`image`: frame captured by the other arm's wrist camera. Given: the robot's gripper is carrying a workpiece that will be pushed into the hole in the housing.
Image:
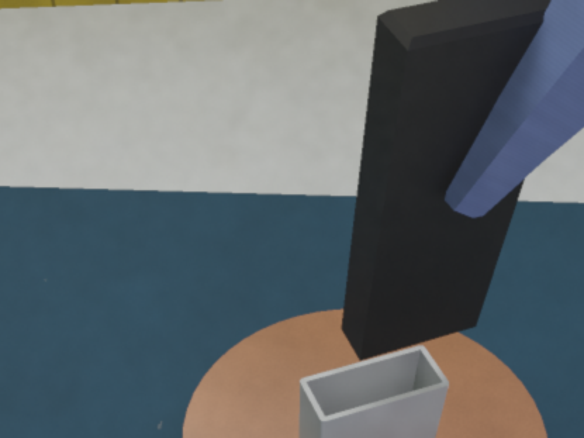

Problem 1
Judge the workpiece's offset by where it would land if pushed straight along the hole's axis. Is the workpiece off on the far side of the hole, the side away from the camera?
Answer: Yes
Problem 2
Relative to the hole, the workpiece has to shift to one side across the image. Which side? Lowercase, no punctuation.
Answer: left
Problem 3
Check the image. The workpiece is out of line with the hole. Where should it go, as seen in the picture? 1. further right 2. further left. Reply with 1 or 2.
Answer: 2
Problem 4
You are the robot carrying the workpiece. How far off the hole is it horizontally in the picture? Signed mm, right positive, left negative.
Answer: +6.3 mm
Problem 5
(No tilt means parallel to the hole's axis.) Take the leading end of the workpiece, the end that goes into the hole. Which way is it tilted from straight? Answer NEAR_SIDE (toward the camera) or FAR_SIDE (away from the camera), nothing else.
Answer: FAR_SIDE
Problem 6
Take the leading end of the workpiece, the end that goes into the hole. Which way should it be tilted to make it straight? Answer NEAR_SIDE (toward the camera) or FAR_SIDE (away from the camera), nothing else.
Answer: NEAR_SIDE
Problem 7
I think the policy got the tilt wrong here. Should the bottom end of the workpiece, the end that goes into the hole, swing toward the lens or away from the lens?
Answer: toward
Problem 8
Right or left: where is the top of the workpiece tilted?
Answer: right
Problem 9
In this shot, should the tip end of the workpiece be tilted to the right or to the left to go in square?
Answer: It should be tilted to the right.
